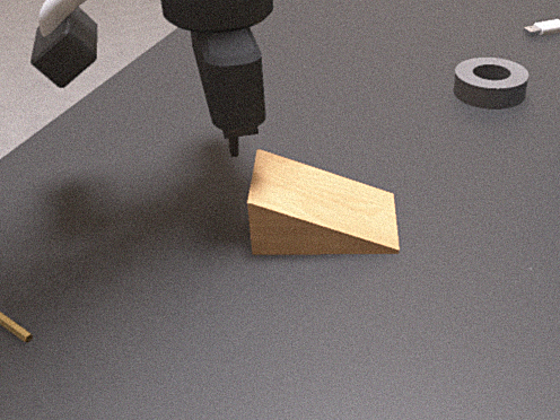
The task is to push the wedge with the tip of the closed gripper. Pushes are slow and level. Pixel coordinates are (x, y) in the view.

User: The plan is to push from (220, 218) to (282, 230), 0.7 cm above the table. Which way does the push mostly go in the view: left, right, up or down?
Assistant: right

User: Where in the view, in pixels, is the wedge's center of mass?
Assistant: (306, 208)

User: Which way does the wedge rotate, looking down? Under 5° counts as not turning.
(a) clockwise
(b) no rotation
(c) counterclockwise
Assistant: c
